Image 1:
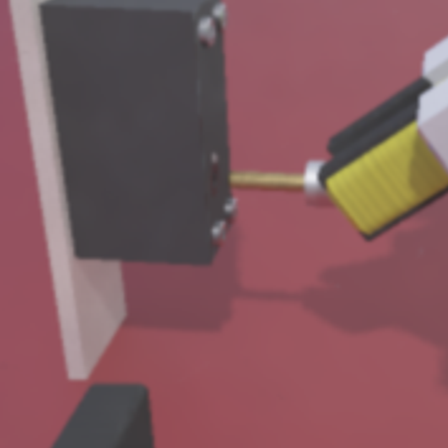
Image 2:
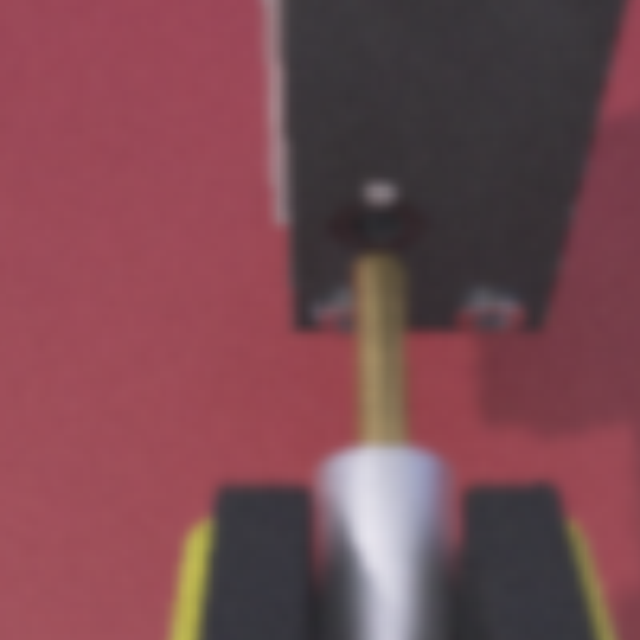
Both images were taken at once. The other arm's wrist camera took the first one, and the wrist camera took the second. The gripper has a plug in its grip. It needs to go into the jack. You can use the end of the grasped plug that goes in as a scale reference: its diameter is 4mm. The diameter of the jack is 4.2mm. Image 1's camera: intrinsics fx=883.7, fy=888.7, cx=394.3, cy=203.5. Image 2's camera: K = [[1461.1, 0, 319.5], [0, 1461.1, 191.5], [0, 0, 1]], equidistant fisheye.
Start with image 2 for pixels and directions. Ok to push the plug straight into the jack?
Yes. It's lined up and straight, so slide it straight in.

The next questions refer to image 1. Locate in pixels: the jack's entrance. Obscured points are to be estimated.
(214, 179)

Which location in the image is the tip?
(229, 179)

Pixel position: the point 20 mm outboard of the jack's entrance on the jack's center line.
(302, 183)

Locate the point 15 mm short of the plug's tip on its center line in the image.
(295, 183)

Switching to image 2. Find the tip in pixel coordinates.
(379, 262)

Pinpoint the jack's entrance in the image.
(377, 225)

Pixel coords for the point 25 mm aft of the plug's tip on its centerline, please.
(385, 566)

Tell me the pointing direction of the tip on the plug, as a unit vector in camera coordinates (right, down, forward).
[0.00, -0.83, 0.55]

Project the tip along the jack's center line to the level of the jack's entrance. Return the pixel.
(378, 225)

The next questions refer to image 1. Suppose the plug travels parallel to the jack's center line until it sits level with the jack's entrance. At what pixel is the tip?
(214, 178)
